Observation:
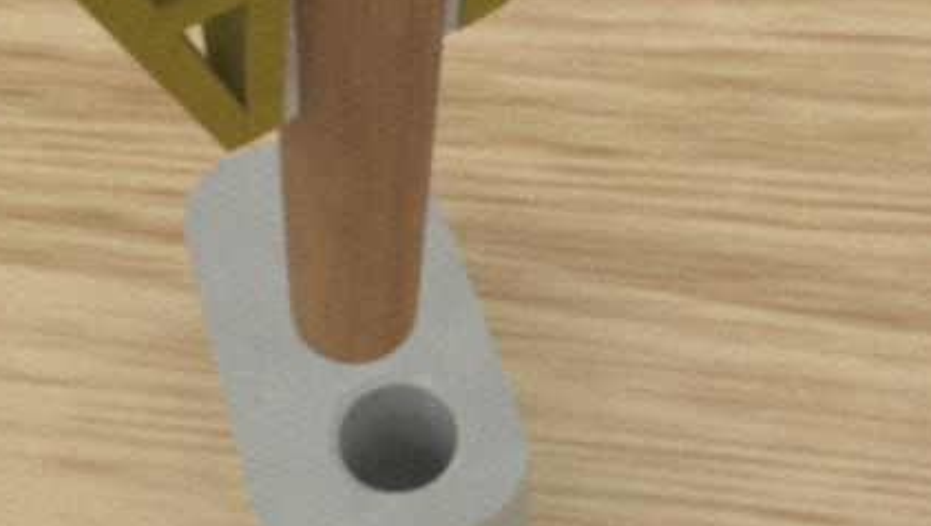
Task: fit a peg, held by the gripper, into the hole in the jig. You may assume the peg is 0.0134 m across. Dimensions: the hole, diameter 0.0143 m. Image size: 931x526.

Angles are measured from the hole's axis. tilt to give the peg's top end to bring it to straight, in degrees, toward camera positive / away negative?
-8.3°
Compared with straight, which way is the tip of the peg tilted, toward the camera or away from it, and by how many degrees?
Away from the camera, 8.3°
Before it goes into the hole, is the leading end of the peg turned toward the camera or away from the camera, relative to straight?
away
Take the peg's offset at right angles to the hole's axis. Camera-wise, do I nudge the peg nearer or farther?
nearer
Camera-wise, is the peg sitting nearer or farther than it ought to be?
farther
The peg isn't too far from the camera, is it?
Yes, it is.
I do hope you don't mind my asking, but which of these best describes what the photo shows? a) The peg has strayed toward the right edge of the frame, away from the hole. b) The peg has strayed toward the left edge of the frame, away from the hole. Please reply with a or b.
b
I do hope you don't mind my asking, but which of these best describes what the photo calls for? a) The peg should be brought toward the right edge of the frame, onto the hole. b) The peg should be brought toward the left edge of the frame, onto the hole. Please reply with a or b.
a
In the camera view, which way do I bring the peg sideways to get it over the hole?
To the right
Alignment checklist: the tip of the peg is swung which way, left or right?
left
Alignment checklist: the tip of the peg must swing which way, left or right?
right
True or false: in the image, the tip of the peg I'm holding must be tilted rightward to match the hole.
True
